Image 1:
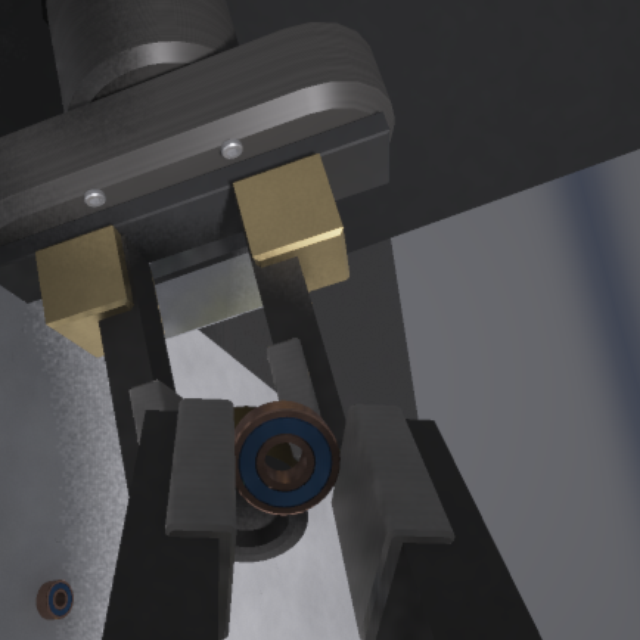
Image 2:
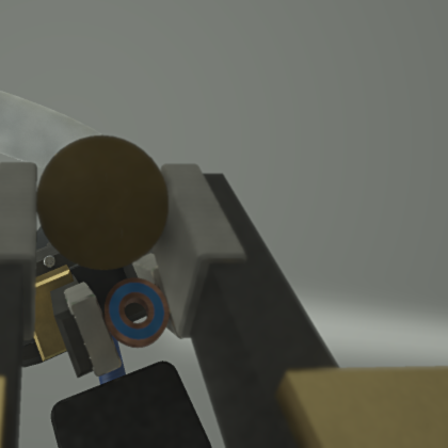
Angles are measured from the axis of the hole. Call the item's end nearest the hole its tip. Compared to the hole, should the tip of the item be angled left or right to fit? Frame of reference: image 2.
Right.

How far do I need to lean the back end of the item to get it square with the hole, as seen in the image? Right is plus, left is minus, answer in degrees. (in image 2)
-7°

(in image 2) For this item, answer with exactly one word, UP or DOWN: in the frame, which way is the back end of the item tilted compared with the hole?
DOWN

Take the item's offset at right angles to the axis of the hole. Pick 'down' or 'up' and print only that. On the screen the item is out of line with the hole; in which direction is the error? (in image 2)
down

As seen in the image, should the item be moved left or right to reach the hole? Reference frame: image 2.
Left

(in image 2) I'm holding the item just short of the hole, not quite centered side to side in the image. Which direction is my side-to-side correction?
Leftward.

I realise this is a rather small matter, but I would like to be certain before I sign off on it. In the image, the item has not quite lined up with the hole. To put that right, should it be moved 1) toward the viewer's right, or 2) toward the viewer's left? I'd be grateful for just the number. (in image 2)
2
